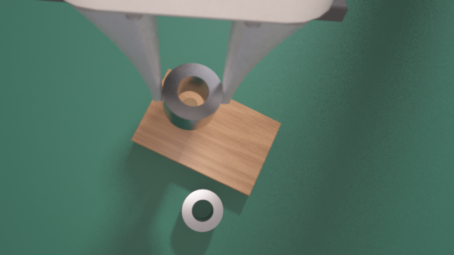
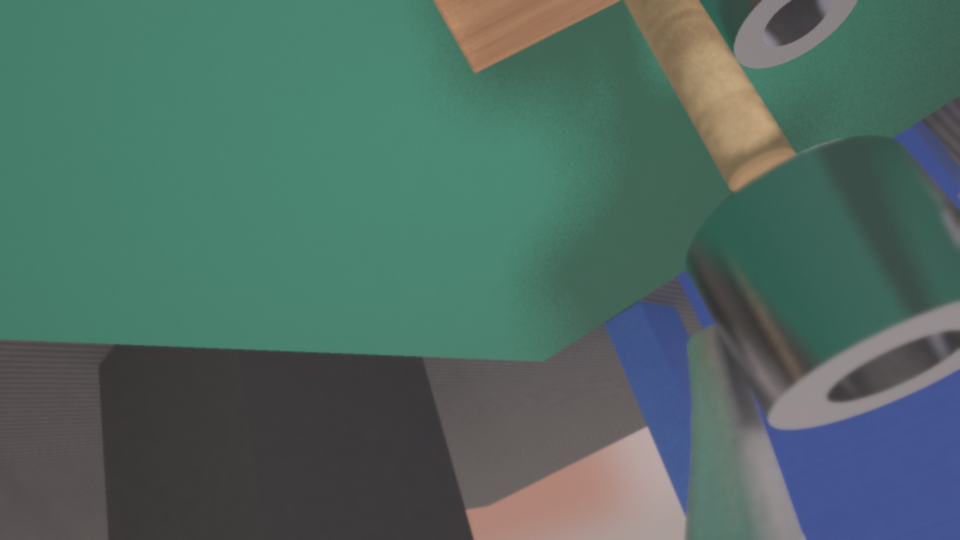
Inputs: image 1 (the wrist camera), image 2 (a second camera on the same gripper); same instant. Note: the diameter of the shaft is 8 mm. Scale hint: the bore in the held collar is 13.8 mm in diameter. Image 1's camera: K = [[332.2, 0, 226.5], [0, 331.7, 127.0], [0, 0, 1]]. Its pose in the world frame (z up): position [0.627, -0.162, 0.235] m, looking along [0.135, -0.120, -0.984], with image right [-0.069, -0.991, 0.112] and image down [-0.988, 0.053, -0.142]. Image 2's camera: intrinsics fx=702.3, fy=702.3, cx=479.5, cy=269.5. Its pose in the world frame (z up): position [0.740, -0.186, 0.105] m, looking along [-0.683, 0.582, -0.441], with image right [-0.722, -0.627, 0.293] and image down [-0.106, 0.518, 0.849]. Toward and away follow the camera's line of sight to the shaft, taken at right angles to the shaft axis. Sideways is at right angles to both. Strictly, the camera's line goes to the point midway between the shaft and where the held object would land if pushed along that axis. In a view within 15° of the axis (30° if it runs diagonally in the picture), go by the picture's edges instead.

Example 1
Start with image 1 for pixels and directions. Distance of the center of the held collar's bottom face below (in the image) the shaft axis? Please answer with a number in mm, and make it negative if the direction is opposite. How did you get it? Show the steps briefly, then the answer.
Leading end at [189, 104], shaft at [189, 105]
Gap along the axis ≈ 6.2 mm
Pushed straight on, it lands at [189, 107]
Its miss has a component of 1.8 px down in the image
Scale that way ≈ 1.94 px/mm
Offset = 1.8 / 1.94 = 0.9 mm
Answer: 0.9
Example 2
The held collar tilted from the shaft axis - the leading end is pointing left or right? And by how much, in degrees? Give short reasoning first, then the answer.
Leading end at [189, 104]
10 mm back along its center line: [191, 97]
If it were straight, that would be at [190, 99]
The difference has a component of 1.6 px right
At about 2.2 px/mm, that's 1.6 / 2.2 = 0.7 mm
Its rear end leans asin(0.7 / 10) = 4° that way, so its leading end points left
Answer: 4° left
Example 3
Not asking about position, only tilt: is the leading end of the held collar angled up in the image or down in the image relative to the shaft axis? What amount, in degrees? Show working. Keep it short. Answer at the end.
Leading end at [189, 104]
10 mm back along its center line: [191, 97]
If it were straight, that would be at [190, 99]
The difference has a component of 2.1 px up in the image
At about 2.14 px/mm, that's 2.1 / 2.14 = 1.0 mm
Its rear end leans asin(1.0 / 10) = 6° that way, so its leading end points down in the image
Answer: 6° down
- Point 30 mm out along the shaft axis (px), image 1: [190, 90]
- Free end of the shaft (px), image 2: [764, 174]
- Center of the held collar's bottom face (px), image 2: [793, 219]
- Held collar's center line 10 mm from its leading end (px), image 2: [842, 291]
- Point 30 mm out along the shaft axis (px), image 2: [909, 418]
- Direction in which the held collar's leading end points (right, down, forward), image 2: [-0.27, -0.79, 0.55]
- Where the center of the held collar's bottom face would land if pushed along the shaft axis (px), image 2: [767, 176]
